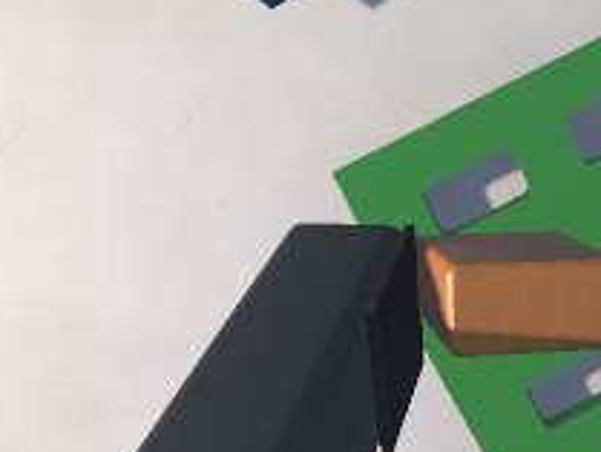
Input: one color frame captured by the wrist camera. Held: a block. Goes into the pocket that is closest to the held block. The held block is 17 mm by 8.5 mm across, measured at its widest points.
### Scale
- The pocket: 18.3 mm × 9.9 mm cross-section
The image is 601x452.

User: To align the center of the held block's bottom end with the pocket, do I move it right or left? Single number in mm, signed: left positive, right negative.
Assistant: +0.4
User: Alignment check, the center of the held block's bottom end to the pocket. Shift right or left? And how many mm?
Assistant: left, 0.4 mm
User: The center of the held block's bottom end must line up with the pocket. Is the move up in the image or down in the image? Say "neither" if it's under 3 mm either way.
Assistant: neither
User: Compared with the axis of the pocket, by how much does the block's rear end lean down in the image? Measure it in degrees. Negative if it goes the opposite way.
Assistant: -1
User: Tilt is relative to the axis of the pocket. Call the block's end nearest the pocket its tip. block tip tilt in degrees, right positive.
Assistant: -10
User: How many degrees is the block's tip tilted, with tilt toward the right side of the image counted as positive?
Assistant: -10°
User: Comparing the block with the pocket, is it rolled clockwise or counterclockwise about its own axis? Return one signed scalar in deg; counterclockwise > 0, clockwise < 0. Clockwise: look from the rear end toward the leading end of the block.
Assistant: -27
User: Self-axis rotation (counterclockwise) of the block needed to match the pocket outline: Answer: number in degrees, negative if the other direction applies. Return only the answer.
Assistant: +27
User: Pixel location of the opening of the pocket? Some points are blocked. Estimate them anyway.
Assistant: (475, 192)
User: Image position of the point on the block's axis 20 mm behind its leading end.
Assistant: (528, 299)
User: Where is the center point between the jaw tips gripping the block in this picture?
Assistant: (522, 296)
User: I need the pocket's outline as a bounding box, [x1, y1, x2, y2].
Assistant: [418, 146, 533, 239]
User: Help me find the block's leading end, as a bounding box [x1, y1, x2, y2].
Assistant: [415, 234, 558, 306]
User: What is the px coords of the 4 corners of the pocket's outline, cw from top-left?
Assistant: (418, 191), (508, 146), (533, 194), (443, 239)
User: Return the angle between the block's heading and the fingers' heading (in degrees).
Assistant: 24 deg
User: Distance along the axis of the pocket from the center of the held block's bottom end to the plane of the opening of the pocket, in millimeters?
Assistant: Can't tell exactly from nearly end-on: roughly 70 to 94 mm. A side view would settle it.
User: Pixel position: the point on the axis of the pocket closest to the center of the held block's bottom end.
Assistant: (484, 274)
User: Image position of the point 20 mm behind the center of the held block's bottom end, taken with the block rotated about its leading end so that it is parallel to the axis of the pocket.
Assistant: (492, 305)
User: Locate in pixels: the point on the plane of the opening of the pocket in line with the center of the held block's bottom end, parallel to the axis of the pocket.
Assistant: (478, 190)
